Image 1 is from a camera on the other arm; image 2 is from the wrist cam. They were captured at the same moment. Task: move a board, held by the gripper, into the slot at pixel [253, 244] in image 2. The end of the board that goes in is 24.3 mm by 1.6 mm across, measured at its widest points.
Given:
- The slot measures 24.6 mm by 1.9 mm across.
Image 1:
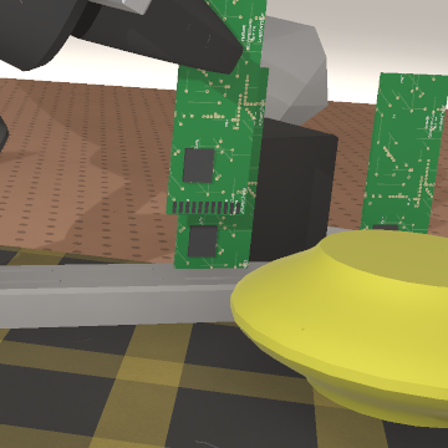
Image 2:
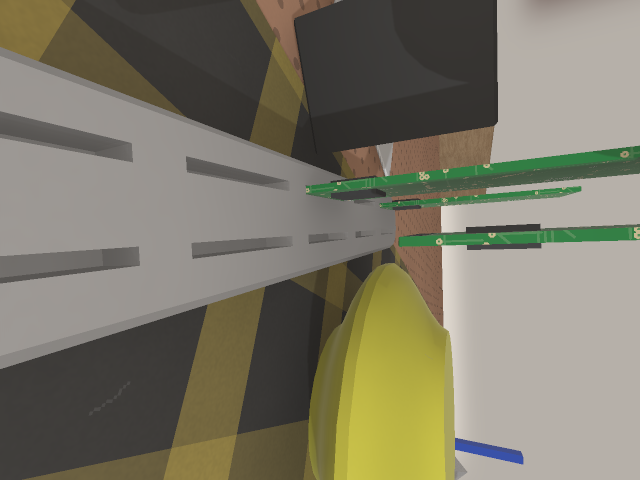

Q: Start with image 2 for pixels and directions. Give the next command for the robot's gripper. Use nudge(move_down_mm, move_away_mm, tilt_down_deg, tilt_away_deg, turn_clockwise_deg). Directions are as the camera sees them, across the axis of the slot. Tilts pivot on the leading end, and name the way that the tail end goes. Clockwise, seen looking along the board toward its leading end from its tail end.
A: nudge(0.0, -23.3, 0, 0, 0)
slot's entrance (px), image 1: x=124, y=279
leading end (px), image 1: x=205, y=214
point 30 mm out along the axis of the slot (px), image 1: x=132, y=180
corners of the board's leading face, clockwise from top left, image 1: x=165, y=213, x=242, y=213, x=244, y=215, x=167, y=214
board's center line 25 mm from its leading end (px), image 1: x=213, y=130
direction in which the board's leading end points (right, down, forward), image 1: [-0.07, 0.97, 0.23]
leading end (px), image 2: x=410, y=239
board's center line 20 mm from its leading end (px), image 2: x=531, y=234
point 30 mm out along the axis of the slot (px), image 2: x=464, y=236
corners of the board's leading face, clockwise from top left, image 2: x=398, y=236, x=418, y=233, x=418, y=240, x=398, y=246
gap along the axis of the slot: 20.2 mm
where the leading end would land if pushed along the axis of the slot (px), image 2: x=317, y=242
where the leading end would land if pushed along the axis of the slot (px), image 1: x=199, y=279
